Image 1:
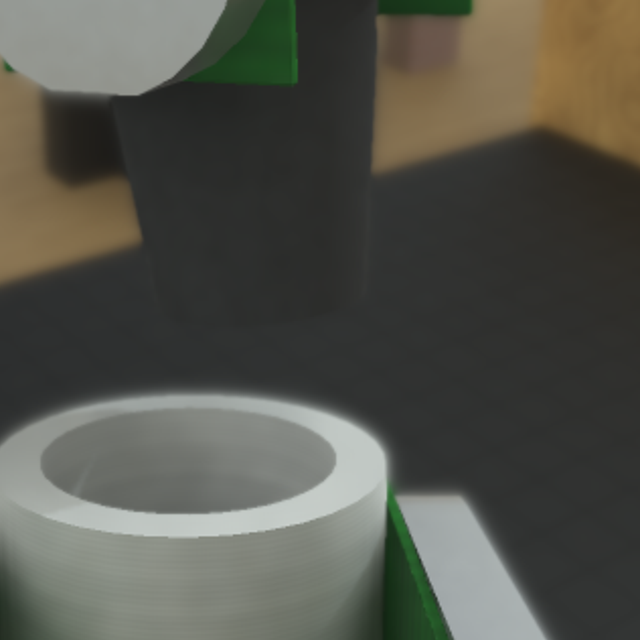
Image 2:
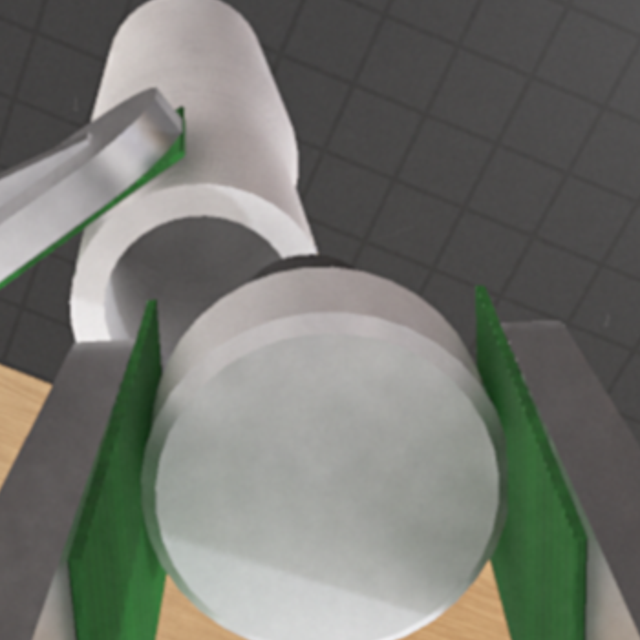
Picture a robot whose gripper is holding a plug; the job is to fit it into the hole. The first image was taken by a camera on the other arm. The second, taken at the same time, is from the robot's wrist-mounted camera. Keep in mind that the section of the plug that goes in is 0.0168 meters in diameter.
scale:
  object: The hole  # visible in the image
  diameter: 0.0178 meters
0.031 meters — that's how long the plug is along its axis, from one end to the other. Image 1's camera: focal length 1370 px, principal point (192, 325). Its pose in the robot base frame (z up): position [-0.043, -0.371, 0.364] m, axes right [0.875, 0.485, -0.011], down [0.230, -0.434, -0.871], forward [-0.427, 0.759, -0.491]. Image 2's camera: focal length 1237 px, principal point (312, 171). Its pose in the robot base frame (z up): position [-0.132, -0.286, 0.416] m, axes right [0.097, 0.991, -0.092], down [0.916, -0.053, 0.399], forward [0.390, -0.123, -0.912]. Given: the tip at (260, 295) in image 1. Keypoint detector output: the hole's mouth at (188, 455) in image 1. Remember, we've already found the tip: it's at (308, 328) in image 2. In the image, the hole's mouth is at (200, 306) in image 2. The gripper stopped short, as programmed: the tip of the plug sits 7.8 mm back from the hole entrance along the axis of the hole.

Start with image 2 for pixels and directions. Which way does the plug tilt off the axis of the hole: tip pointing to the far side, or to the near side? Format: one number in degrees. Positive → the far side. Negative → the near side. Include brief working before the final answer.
If it were straight, the plug would be seen about 24° from end-on
It's seen about 20° from end-on
Its tail end leans 24 - 20 = 4° to the near side, so its tip points to the far side
Answer: 4
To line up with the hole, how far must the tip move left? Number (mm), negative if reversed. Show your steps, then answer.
Tip at (308, 328), hole at (200, 306)
Gap along the axis ≈ 7.8 mm
Pushed straight in, it lands at (299, 296)
Its miss has a component of 99.6 px right
Scale that way ≈ 10.75 px/mm
Offset = 99.6 / 10.75 = 9.3 mm
Answer: 9.3
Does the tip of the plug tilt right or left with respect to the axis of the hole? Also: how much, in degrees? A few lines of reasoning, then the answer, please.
Tip at (308, 328)
30 mm back along its center line: (327, 485)
If it were straight, that would be at (358, 509)
The difference has a component of 27.1 px left
At about 15.61 px/mm, that's 27.1 / 15.61 = 1.7 mm
Its tail end leans asin(1.7 / 30) = 3° that way, so its tip points right
Answer: Right, 3°
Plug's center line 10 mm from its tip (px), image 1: (247, 141)
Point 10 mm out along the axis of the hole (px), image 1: (186, 294)
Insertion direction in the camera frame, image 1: [0.01, 0.96, 0.26]
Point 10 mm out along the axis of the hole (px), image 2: (203, 350)
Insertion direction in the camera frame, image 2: [-0.11, -0.27, 0.96]
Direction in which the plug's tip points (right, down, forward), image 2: [-0.04, -0.21, 0.98]
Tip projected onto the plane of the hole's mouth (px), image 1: (260, 411)
